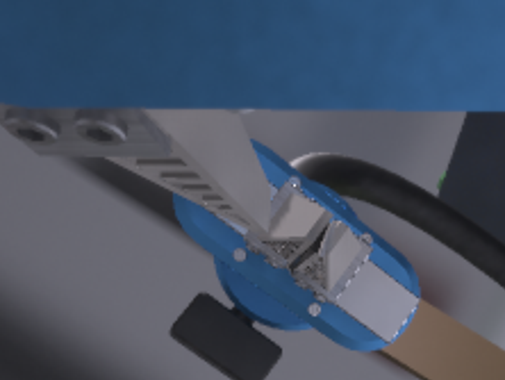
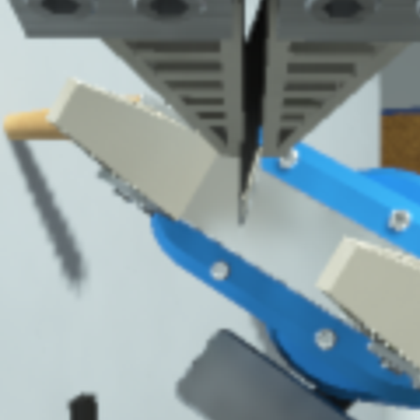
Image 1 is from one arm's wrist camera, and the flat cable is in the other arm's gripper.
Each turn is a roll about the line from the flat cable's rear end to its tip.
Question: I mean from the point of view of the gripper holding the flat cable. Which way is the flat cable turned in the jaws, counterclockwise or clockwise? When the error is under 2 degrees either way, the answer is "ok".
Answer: Clockwise
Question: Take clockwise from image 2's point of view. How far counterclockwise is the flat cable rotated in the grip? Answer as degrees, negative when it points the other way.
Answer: -15
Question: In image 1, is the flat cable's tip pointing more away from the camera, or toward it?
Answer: Toward
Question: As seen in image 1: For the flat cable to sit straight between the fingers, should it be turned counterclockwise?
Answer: No
